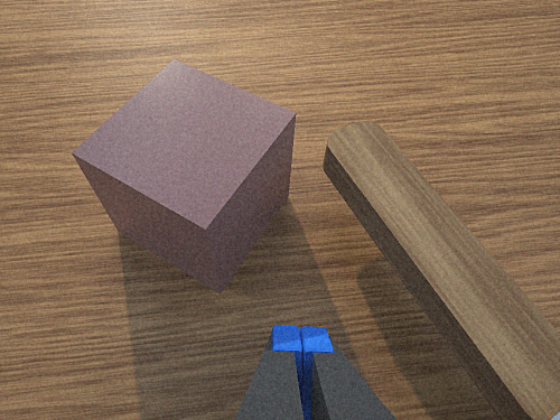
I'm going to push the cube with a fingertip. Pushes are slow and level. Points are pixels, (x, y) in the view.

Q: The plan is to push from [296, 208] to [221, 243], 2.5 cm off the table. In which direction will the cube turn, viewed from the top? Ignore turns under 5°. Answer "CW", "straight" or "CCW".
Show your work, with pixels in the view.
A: In the view, it goes mostly left.
The center of mass is at [197, 178].
The push's line passes below the center of mass.
Pushing left, below the center of mass, turns it clockwise.
Answer: CW
